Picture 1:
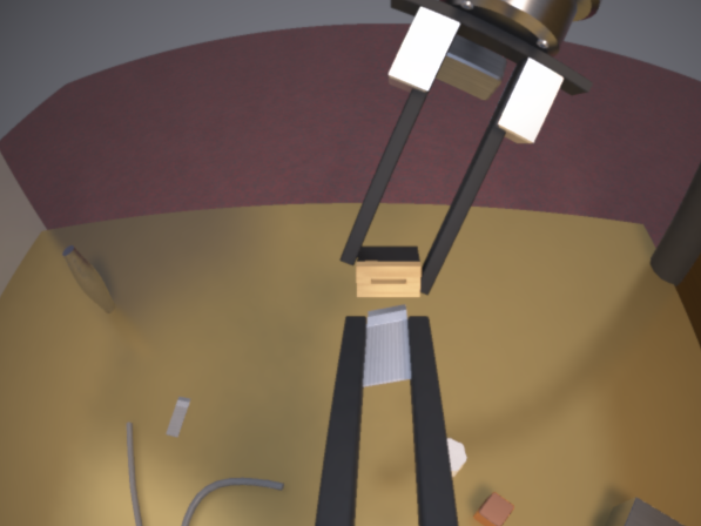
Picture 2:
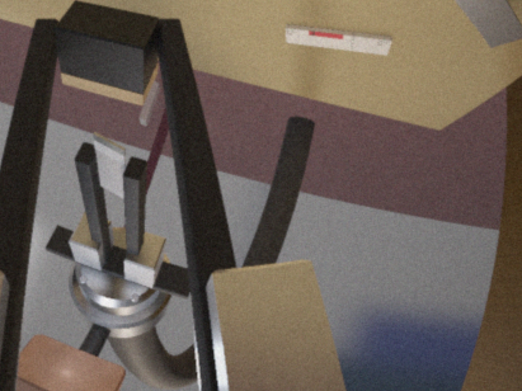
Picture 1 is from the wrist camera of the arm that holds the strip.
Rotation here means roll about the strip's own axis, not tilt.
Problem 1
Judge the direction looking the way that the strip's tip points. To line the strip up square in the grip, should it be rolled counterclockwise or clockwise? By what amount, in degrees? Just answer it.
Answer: Clockwise, 13 degrees
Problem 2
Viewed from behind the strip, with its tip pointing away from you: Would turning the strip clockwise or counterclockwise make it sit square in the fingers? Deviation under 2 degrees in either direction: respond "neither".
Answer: Clockwise
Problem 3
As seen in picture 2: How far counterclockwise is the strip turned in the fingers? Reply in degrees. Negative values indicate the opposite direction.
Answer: -13
